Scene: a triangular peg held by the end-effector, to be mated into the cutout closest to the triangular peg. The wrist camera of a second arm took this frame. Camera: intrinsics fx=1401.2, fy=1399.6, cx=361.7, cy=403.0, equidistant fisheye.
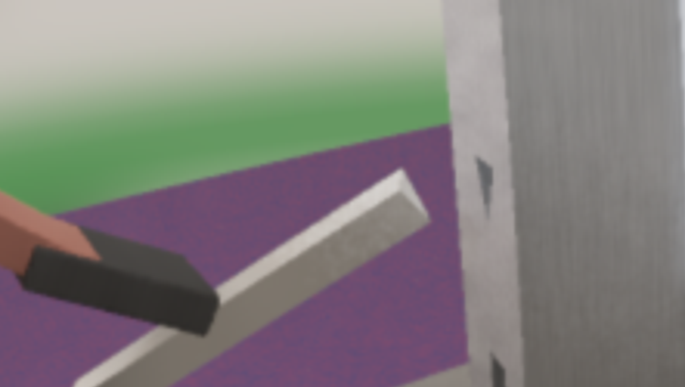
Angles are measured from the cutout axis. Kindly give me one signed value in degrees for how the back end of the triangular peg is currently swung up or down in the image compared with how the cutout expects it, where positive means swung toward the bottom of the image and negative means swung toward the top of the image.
+24.4°
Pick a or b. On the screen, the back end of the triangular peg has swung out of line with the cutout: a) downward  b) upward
a
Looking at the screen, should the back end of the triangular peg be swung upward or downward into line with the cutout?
upward
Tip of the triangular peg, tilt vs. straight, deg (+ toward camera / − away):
24.2°
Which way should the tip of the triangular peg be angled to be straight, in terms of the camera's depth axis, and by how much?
Away from the camera, 24.2°
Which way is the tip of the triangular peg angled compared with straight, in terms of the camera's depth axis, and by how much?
Toward the camera, 24.2°
